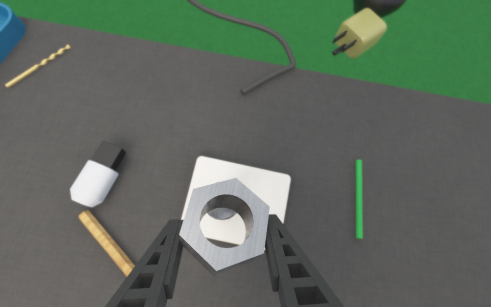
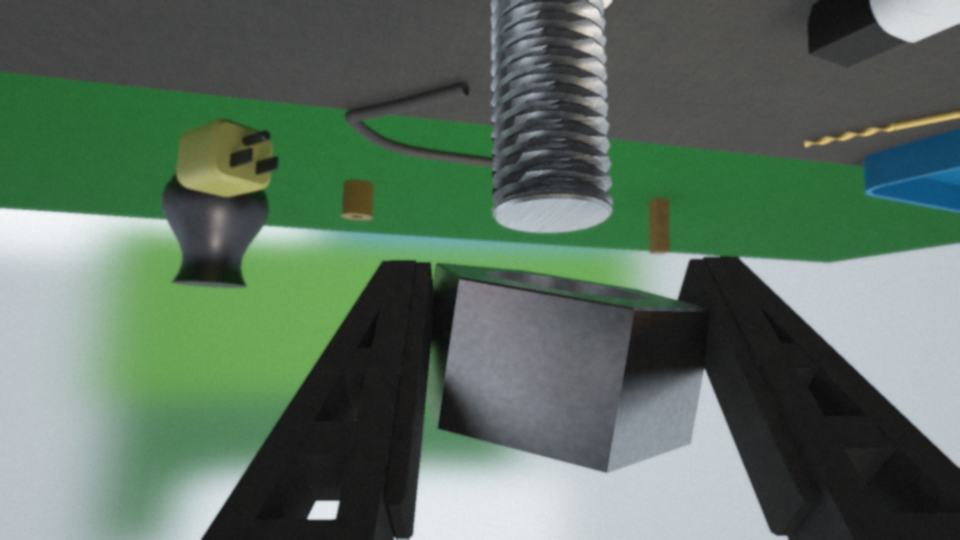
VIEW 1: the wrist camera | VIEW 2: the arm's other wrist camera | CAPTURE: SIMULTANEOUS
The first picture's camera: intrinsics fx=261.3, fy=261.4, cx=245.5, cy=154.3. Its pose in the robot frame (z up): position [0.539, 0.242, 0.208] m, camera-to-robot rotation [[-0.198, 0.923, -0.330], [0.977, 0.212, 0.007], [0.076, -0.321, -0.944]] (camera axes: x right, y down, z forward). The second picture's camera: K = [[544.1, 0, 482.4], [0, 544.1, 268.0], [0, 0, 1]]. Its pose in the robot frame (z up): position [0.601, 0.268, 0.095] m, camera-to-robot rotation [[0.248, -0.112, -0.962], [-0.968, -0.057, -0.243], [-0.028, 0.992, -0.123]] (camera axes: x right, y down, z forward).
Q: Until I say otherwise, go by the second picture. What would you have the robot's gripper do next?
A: Swing the held nut's back end 10 deg right and 15 deg towards the camera, pivoting on its leading end. Shift the held nut 0.17 cm left and 1.41 cm away from the camera. Then guide it straight on.

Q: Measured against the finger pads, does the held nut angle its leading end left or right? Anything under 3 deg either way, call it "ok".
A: right

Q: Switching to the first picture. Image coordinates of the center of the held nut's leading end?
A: [222, 230]

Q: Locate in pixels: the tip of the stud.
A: [222, 200]

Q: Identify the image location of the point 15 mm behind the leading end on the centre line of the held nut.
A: [226, 221]

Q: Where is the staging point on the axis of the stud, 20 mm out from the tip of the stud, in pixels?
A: [220, 197]

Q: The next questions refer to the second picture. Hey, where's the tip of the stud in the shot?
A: [551, 217]

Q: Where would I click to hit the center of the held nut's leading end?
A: [565, 284]

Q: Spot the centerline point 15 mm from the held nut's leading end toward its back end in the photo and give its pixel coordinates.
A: [547, 394]

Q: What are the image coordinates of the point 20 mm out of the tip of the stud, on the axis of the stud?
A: [554, 341]

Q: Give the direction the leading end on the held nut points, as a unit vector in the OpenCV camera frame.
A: [0.15, -0.99, -0.06]

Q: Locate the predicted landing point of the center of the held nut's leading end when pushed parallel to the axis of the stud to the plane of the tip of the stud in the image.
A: [562, 186]

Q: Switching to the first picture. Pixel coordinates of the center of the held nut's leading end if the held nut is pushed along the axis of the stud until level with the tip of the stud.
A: [223, 229]
